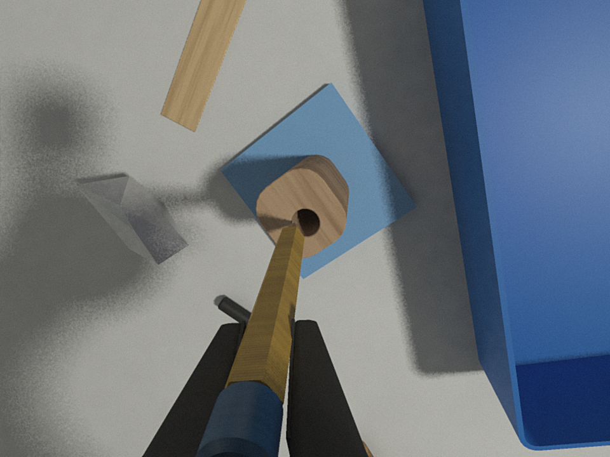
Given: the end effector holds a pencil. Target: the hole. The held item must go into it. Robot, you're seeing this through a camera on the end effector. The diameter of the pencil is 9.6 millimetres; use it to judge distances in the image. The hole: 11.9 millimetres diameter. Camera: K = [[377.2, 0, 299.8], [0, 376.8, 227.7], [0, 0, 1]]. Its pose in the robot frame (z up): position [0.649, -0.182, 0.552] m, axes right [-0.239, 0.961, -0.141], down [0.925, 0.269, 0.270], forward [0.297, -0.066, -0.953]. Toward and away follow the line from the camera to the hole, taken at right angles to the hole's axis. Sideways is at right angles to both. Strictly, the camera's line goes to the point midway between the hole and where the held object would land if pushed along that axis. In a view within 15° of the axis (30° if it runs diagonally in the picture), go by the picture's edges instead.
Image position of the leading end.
(294, 222)

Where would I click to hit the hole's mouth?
(305, 223)

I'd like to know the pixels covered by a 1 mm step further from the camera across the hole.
2.3

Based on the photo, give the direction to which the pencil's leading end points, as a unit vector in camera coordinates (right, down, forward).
[0.05, -0.26, 0.96]

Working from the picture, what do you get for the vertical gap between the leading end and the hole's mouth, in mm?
0.2

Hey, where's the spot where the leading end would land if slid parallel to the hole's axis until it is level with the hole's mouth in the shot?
(295, 222)

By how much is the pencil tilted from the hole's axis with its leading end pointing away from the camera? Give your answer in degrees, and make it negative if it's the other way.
3

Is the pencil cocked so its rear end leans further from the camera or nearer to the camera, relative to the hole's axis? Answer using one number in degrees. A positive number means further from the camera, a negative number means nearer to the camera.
-3

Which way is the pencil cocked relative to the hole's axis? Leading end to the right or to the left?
Left

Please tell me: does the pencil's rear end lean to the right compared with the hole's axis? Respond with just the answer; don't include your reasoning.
Yes

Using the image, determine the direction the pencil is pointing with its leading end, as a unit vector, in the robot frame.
[0.03, -0.09, -1.00]

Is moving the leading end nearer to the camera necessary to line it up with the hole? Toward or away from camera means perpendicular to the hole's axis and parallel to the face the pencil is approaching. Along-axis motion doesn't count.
Yes

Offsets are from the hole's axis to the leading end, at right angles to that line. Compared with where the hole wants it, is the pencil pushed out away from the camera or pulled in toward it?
Pushed out

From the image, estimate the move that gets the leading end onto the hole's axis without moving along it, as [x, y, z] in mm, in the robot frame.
[-1.0, 4.1, 0.0]

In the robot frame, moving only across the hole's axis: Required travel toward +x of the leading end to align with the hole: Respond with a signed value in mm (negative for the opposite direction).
-1.0

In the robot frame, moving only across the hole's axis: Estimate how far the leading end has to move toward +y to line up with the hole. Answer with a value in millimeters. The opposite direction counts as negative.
4.1

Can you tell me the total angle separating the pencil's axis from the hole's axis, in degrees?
5
